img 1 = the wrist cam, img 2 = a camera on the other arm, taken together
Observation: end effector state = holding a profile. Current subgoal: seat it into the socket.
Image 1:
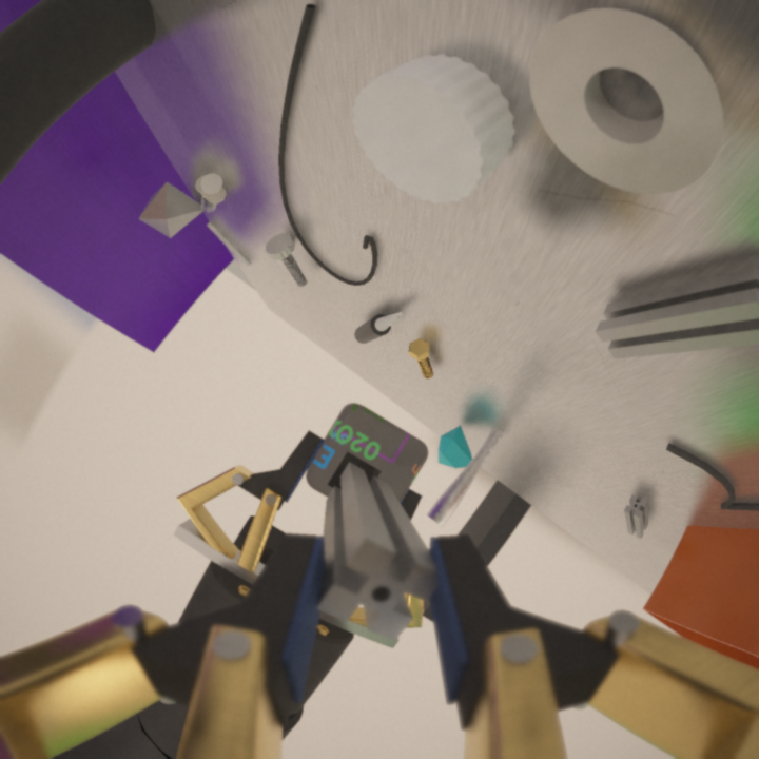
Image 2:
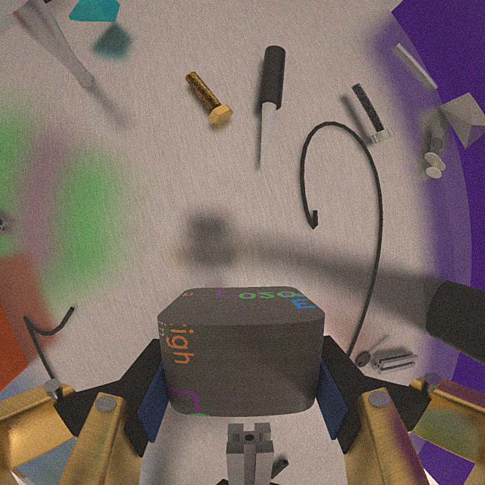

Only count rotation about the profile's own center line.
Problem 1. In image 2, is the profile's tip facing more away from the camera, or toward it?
Toward

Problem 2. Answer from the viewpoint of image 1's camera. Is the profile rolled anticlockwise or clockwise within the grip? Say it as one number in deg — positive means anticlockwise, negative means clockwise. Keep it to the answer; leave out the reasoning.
-31

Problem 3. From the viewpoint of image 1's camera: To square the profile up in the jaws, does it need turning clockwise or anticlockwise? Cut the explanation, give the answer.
Anticlockwise

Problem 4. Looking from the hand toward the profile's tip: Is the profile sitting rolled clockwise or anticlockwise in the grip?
Clockwise
